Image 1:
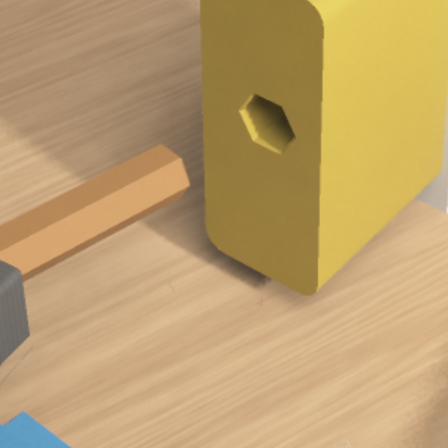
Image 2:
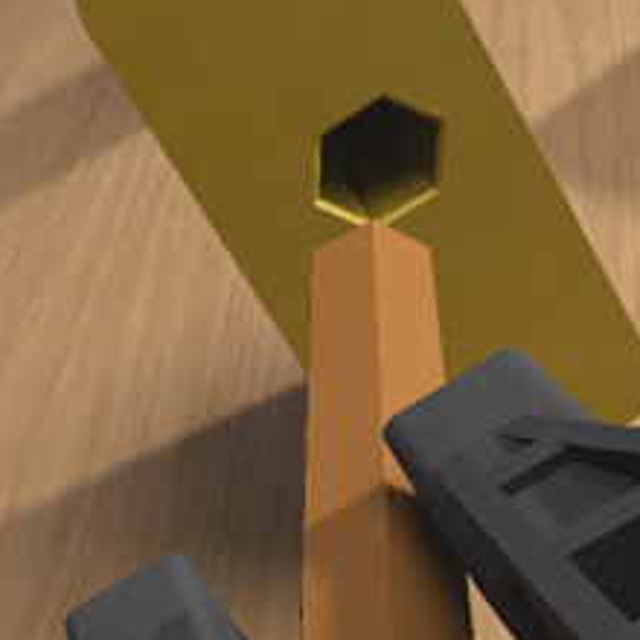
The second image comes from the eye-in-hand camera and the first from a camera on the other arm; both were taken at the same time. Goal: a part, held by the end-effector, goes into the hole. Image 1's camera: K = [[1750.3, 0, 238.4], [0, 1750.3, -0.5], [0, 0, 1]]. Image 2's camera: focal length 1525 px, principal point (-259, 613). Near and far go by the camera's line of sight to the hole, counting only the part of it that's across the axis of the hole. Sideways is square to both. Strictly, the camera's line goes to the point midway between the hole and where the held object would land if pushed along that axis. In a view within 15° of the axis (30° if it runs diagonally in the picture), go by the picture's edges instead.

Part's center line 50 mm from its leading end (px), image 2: (380, 592)
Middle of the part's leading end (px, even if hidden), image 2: (368, 275)
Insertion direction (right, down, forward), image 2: [0.13, -0.54, 0.83]
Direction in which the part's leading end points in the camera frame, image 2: [0.30, -0.58, 0.76]
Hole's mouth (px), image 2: (378, 163)

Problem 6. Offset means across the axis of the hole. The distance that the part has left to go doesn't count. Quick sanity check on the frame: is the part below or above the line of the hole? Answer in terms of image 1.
Above
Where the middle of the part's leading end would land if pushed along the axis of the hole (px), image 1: (242, 113)

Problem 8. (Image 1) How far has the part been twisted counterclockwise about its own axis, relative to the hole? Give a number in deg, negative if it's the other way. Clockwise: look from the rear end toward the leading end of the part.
0

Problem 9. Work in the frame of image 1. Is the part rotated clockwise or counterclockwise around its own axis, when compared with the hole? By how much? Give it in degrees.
0°
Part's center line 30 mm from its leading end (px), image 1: (43, 237)
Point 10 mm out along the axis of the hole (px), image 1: (235, 150)
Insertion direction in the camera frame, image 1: [0.62, -0.46, 0.64]
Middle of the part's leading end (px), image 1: (173, 169)
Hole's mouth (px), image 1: (267, 124)
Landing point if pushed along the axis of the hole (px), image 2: (324, 201)
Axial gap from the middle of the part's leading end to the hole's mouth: 21.2 mm

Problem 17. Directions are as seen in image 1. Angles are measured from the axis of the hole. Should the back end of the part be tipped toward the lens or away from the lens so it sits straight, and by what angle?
Toward the lens, 4°

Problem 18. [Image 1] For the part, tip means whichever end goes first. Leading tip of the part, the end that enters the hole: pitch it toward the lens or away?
Away

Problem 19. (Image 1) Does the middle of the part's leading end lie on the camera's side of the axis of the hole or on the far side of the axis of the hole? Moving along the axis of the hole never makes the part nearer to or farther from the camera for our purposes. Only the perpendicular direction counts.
Far side

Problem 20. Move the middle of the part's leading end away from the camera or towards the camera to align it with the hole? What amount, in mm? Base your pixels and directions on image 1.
Towards, 3.9 mm

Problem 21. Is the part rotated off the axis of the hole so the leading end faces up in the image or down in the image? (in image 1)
Down

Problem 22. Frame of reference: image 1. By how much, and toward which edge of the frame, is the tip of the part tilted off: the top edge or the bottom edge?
10° toward the bottom edge

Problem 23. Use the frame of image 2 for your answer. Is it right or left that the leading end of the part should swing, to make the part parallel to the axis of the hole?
Left

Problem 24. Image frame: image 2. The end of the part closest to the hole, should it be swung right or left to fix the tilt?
It should be swung left.

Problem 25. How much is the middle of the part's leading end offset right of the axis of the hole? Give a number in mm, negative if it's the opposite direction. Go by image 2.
-4.5

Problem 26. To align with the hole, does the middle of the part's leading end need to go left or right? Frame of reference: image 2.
Right
